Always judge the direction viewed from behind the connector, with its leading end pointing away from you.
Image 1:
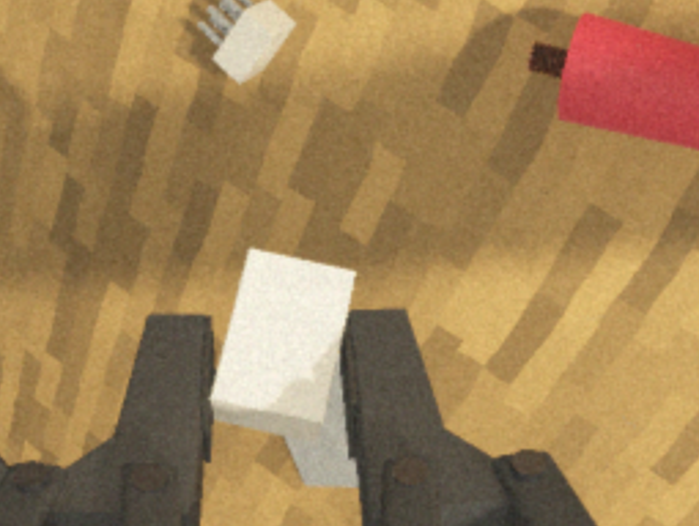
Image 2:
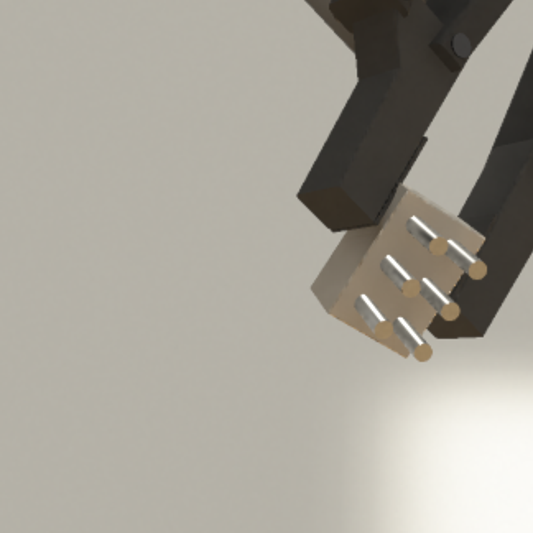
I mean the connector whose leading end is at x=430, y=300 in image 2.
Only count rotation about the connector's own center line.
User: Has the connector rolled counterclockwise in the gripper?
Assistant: no
